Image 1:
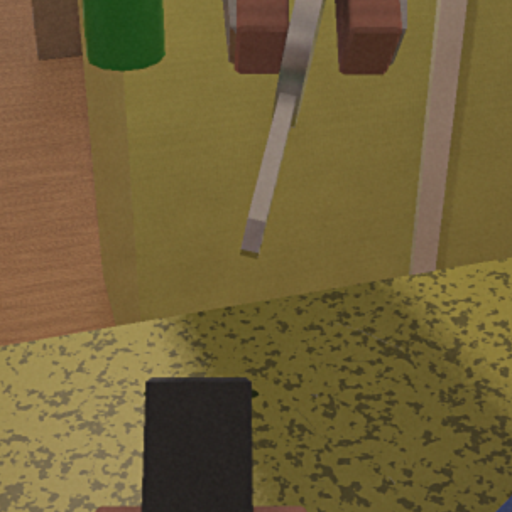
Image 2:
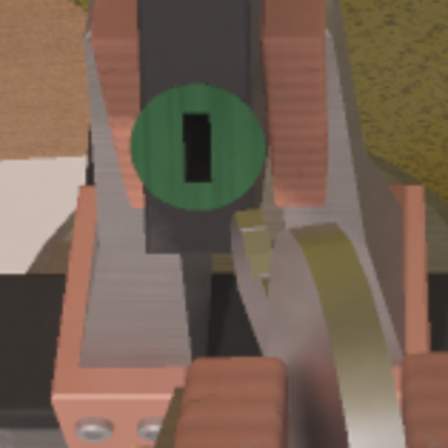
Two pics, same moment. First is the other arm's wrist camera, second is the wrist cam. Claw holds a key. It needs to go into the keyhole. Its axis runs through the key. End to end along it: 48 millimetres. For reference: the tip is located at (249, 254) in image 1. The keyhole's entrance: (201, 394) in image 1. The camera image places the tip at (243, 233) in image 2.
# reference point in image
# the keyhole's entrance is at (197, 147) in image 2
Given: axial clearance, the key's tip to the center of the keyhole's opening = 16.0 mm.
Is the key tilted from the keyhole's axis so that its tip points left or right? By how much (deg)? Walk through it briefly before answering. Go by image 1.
Tip at (249, 254)
30 mm back along its center line: (301, 46)
If it were straight, that would be at (246, 31)
The difference has a component of 55.2 px right
At about 7.72 px/mm, that's 55.2 / 7.72 = 7.2 mm
Its tail end leans asin(7.2 / 30) = 14° that way, so its tip points left
Answer: 14° left
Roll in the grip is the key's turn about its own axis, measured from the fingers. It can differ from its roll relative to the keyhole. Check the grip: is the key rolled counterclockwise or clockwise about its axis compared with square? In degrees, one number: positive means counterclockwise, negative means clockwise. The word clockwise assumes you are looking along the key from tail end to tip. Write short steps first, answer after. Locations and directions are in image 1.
Across its tip, its midline runs from (240, 251) to (258, 256)
Square in the fingers, that would run from (240, 252) to (258, 256)
So it's rolled about 0°
Answer: 0
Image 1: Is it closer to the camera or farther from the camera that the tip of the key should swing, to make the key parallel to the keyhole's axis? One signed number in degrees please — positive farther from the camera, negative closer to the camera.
4
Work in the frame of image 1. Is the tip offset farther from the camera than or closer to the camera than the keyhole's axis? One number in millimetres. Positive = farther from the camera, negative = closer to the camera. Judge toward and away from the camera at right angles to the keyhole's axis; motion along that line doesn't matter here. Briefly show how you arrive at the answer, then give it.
Image 1: tip at (249, 254), keyhole at (201, 394)
Image 2: tip at (243, 233), keyhole at (197, 147)
Let g be the gap along the axis, d the offset away from image 1's camera, and s the offset to the right in image 1
s ≈ 5.4 mm
In image 1 it looks 15.8 mm out along the axis: 0.99 g - 0.16 d = 15.8
In image 2 it looks 5.9 mm out along the axis: 0.44 g - 0.88 d - 0.21 s = 5.9
Solving: g = 16.0 mm, d = 0.0 mm
Answer: 0.0
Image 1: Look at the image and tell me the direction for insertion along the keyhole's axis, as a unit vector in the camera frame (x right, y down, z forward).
[0.00, 0.92, -0.40]
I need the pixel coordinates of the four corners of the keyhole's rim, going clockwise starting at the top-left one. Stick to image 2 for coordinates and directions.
(182, 112), (210, 111), (212, 182), (184, 182)
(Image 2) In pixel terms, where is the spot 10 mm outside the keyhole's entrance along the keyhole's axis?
(185, 198)
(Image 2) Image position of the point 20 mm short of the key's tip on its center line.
(290, 349)
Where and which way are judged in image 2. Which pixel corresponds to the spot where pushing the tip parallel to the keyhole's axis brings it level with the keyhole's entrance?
(255, 148)
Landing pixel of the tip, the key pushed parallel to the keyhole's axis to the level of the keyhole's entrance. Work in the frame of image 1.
(250, 394)
